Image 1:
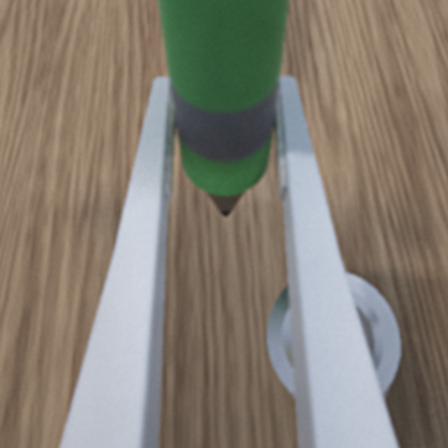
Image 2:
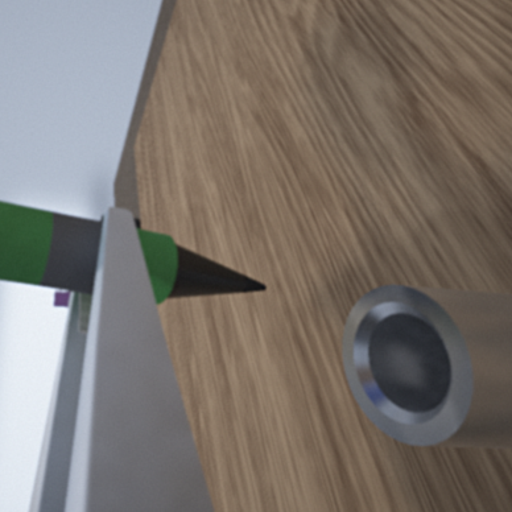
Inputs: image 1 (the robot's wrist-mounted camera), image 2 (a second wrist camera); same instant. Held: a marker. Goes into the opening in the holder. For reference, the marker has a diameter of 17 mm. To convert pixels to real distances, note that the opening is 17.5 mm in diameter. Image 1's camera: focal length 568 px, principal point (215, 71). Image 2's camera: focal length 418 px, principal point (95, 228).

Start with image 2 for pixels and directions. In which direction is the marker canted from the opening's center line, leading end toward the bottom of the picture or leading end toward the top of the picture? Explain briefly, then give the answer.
Leading end at (264, 287)
50 mm back along its center line: (77, 254)
If it were straight, that would be at (70, 272)
The difference has a component of 16.0 px toward the top of the picture
At about 4.27 px/mm, that's 16.0 / 4.27 = 3.7 mm
Its tail end leans asin(3.7 / 50) = 4° that way, so its leading end points toward the bottom of the picture
=> down

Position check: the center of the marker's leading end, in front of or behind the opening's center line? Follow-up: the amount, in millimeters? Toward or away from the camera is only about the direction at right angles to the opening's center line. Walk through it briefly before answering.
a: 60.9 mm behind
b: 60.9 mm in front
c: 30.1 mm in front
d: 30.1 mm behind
Leading end at (264, 287), opening at (396, 360)
Gap along the axis ≈ 8.7 mm
Pushed straight in, it lands at (295, 290)
Its miss has a component of 95.4 px away from the viewer
Scale that way ≈ 3.17 px/mm
Offset = 95.4 / 3.17 = 30.1 mm
=> d

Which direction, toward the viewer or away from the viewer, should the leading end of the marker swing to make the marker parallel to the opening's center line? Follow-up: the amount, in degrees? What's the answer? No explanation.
toward, 9°
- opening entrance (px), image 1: (331, 336)
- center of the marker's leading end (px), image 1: (225, 213)
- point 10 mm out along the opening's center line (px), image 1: (330, 325)
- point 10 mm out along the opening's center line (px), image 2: (345, 357)
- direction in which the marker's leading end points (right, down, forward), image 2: [0.95, 0.19, 0.25]
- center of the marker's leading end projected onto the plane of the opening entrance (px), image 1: (232, 227)

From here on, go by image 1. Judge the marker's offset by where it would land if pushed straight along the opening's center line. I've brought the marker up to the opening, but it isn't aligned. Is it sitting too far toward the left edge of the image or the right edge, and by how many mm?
The left edge, 13.3 mm

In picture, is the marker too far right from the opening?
No
